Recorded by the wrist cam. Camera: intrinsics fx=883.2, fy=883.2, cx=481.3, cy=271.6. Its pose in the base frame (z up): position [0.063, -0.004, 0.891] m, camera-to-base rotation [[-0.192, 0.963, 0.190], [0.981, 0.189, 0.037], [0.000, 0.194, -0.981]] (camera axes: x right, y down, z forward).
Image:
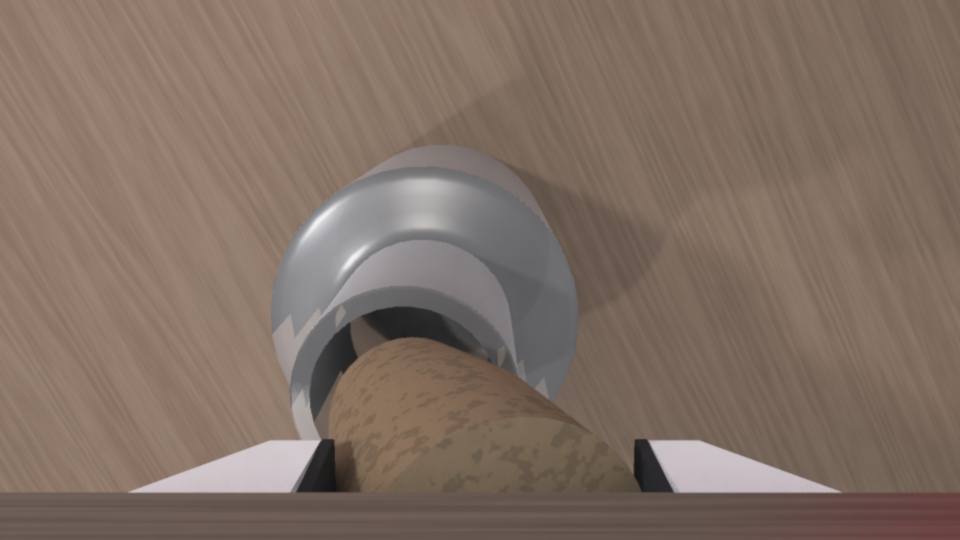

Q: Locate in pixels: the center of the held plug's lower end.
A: (407, 412)

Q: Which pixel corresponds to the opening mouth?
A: (404, 399)

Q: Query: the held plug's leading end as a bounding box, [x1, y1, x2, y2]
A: [329, 337, 481, 485]

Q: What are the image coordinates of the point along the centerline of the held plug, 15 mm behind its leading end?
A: (432, 450)

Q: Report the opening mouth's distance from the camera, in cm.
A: 14.7 cm

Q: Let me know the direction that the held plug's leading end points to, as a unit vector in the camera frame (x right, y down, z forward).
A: [-0.30, -0.20, 0.93]

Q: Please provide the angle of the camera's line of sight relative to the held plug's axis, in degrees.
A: 24.6°

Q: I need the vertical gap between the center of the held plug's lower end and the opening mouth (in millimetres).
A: 10 mm

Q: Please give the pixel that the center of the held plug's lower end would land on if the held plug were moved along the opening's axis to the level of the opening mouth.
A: (412, 390)

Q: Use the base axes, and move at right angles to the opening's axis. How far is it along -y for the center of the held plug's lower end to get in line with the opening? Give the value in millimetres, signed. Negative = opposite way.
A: +1

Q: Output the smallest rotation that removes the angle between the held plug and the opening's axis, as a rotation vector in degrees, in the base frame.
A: [18, 2, 0]

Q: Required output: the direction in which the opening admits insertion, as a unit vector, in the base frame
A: [0.00, 0.00, -1.00]

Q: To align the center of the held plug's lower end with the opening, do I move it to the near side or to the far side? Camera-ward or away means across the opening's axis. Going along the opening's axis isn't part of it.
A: far side

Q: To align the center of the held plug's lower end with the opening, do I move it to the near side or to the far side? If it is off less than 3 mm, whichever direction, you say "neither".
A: neither

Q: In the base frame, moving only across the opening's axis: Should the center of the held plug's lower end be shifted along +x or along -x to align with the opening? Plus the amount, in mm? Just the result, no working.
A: +x, 2 mm
